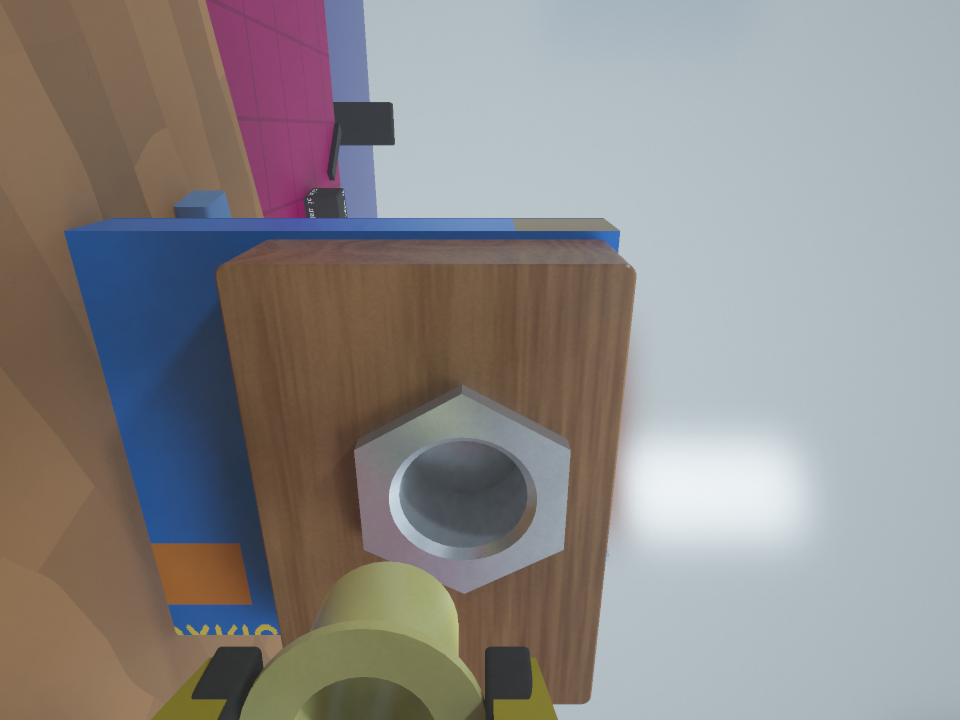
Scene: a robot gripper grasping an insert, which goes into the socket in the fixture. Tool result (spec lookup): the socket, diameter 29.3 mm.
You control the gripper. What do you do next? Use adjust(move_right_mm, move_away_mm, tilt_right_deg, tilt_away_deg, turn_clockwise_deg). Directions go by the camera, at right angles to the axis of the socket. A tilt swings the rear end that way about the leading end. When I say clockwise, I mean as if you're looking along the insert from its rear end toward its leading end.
adjust(12.2, -9.5, 0, 14, 0)
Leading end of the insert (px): [388, 626]
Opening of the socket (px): [463, 502]
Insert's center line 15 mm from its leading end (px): [376, 684]
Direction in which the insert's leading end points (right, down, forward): [-0.03, -0.15, 0.99]
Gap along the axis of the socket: 27.1 mm
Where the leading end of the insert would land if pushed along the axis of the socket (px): [405, 530]
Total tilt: 14 deg
